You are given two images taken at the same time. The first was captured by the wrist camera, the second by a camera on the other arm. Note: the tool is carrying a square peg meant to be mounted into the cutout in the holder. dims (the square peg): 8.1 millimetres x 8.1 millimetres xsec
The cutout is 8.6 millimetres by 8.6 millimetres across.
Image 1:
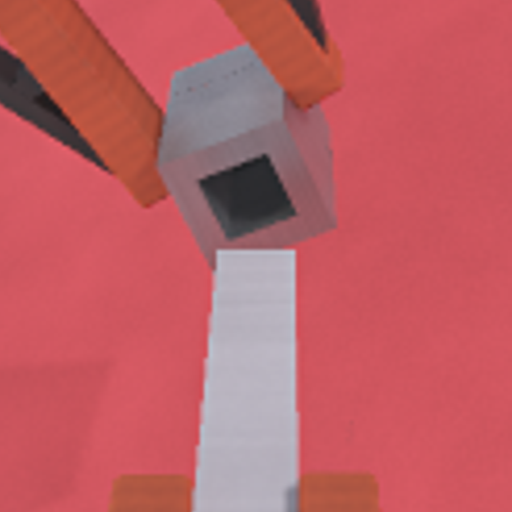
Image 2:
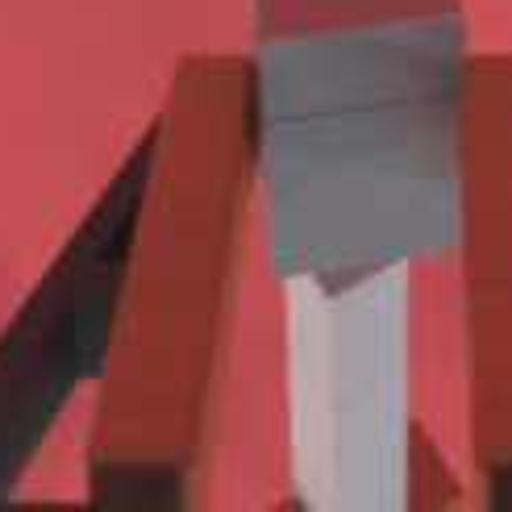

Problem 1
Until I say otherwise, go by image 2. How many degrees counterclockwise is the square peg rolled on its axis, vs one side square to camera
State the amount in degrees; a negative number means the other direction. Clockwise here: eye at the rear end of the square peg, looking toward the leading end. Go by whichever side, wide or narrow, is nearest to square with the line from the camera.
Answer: -30
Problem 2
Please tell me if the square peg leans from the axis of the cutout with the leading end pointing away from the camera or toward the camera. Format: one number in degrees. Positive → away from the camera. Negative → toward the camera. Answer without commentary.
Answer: 1
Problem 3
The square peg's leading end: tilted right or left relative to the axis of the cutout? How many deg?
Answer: 0°
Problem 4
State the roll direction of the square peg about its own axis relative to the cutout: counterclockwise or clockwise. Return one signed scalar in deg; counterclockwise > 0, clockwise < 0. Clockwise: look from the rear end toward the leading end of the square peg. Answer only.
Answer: -23
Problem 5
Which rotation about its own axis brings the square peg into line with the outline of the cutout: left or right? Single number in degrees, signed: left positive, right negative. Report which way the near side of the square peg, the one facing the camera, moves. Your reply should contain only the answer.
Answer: 23
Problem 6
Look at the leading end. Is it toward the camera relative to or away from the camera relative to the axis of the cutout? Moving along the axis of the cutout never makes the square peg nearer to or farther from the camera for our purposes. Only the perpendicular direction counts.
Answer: away
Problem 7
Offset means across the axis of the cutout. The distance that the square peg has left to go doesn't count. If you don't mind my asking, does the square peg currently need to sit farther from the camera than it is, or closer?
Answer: closer
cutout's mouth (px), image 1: [247, 198]
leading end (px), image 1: [257, 282]
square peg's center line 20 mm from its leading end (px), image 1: [251, 409]
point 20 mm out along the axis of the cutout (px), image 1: [242, 305]
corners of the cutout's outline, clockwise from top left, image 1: [196, 180], [267, 153], [298, 215], [228, 241]
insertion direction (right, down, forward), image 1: [-0.02, -0.35, 0.94]
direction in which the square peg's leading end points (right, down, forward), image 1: [-0.01, -0.34, 0.94]
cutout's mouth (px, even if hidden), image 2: [352, 187]
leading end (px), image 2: [344, 245]
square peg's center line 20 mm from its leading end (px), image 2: [347, 397]
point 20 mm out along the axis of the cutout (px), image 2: [354, 350]
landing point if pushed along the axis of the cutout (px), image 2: [343, 153]
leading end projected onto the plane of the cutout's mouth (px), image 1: [259, 224]
